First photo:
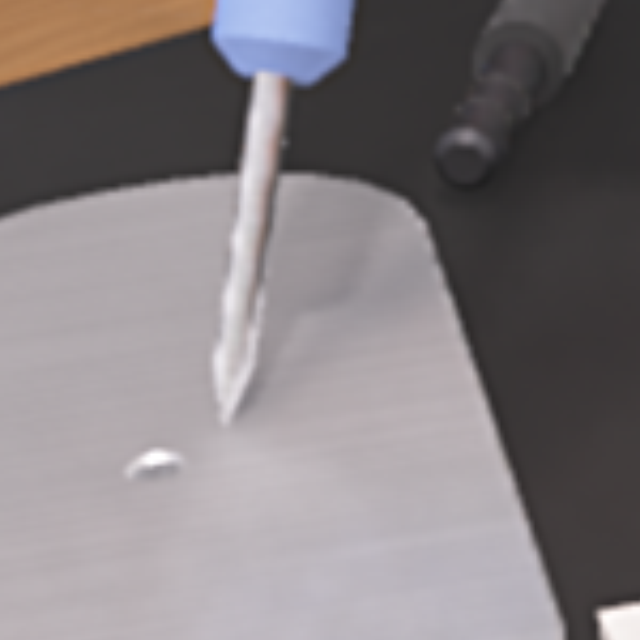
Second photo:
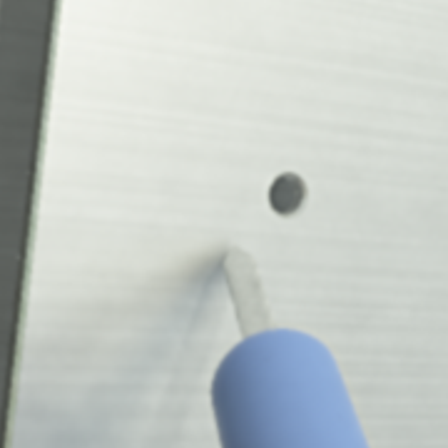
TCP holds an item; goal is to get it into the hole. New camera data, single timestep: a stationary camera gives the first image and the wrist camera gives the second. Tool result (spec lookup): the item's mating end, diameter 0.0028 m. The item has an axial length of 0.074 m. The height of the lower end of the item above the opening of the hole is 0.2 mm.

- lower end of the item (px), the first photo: (224, 423)
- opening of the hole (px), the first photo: (156, 467)
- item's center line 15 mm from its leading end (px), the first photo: (255, 211)
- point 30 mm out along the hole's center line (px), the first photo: (81, 49)
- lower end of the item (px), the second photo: (234, 247)
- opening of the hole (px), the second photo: (288, 195)
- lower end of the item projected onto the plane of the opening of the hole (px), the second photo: (232, 247)
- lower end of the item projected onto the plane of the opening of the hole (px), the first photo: (225, 426)
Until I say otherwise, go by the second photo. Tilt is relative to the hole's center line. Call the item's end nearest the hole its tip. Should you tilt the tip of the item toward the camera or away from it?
toward
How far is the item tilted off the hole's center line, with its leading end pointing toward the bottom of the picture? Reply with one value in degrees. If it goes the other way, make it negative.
-20.9
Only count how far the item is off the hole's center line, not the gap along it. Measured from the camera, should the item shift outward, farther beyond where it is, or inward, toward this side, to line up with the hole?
Outward
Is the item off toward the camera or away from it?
toward
